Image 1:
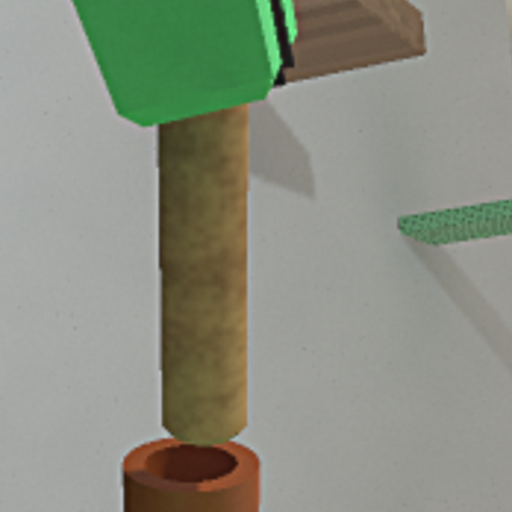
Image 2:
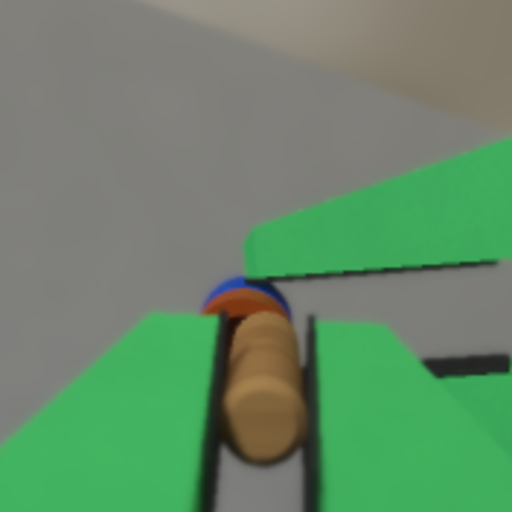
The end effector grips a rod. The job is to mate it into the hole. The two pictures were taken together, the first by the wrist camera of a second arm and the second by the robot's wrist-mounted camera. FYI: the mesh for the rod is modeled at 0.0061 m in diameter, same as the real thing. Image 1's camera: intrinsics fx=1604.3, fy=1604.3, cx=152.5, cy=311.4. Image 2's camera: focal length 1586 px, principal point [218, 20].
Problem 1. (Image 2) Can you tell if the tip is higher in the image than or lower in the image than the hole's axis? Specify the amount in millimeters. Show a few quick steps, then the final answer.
Tip at [266, 343], hole at [242, 351]
Gap along the axis ≈ 3.4 mm
Pushed straight in, it lands at [266, 339]
Its miss has a component of 13.1 px toward the top of the picture
Scale that way ≈ 10.64 px/mm
Offset = 13.1 / 10.64 = 1.2 mm
Answer: higher, 1.2 mm
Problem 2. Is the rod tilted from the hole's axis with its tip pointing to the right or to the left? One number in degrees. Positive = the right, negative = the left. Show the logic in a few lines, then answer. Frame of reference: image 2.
Tip at [266, 343]
30 mm back along its center line: [263, 398]
If it were straight, that would be at [263, 399]
The difference has a component of 0.1 px to the right
At about 13.51 px/mm, that's 0.1 / 13.51 = 0.0 mm
Its back end leans asin(0.0 / 30) = 0° that way
Answer: 0
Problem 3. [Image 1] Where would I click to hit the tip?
[204, 432]
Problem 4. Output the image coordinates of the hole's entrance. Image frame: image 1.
[191, 462]
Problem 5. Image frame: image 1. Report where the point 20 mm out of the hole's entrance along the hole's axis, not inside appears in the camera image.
[188, 200]
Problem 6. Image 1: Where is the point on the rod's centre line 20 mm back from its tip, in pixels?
[203, 160]
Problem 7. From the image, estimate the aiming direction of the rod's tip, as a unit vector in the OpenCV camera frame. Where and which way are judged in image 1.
[0.02, 0.95, 0.32]
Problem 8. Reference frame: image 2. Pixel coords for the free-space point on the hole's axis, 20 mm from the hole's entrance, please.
[237, 386]
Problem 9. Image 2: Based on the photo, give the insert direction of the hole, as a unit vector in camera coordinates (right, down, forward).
[0.04, 0.07, 1.00]
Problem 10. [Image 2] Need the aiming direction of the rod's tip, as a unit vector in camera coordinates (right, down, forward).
[0.04, 0.07, 1.00]
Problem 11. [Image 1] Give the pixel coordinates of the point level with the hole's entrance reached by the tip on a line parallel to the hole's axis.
[204, 476]
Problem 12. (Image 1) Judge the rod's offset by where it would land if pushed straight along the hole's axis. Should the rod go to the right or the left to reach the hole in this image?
The left
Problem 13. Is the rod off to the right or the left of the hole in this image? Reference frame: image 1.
The right
